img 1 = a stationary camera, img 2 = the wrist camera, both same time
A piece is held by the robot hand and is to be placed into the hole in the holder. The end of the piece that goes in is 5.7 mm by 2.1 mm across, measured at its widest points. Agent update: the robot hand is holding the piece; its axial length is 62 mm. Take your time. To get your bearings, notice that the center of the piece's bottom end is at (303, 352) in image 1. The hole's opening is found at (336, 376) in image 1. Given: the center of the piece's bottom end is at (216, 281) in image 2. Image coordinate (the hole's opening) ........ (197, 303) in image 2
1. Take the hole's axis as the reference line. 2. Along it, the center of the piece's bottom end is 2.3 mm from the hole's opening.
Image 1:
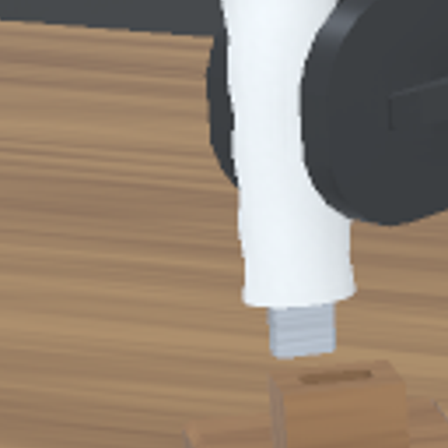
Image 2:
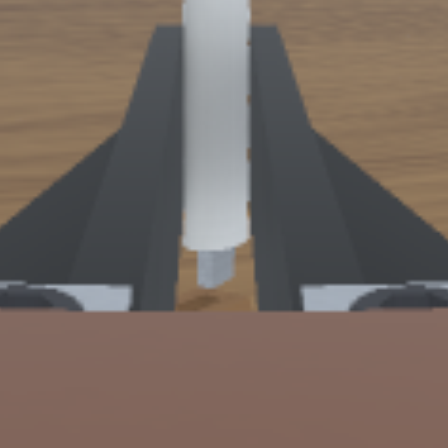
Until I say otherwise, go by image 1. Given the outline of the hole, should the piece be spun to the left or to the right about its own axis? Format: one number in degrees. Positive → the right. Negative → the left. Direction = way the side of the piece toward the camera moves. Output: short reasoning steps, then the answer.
Across its lower end, its midline runs from (273, 356) to (334, 348)
Matched to the hole, that would run from (271, 355) to (335, 349)
So it's rolled about 8° to the right
=> -8

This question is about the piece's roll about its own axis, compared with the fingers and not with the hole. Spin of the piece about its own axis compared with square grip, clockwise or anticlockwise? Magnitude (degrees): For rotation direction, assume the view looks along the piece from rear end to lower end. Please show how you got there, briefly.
Across its lower end, its midline runs from (273, 356) to (334, 348)
Square in the fingers, that would run from (282, 360) to (324, 344)
So it's rolled about 30° clockwise
=> 30 deg clockwise

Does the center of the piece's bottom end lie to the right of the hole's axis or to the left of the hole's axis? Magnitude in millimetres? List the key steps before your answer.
Lower end at (303, 352), hole at (336, 376)
Gap along the axis ≈ 2.3 mm
Pushed straight in, it lands at (305, 377)
Its miss has a component of 30.8 px to the left
Scale that way ≈ 11.42 px/mm
Offset = 30.8 / 11.42 = 2.7 mm
=> 2.7 mm left

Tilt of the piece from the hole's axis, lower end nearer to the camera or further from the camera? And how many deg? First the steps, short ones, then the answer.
If it were straight, the piece would be seen about 73° from end-on
It's seen about 73° from end-on
Its rear end leans 73 - 73 = 0°
=> 0 deg
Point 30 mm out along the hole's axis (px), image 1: (314, 41)
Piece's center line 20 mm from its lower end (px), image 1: (288, 130)
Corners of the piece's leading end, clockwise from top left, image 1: (269, 353), (330, 344), (338, 351), (277, 359)
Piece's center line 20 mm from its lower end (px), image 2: (216, 116)
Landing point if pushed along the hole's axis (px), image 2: (216, 299)
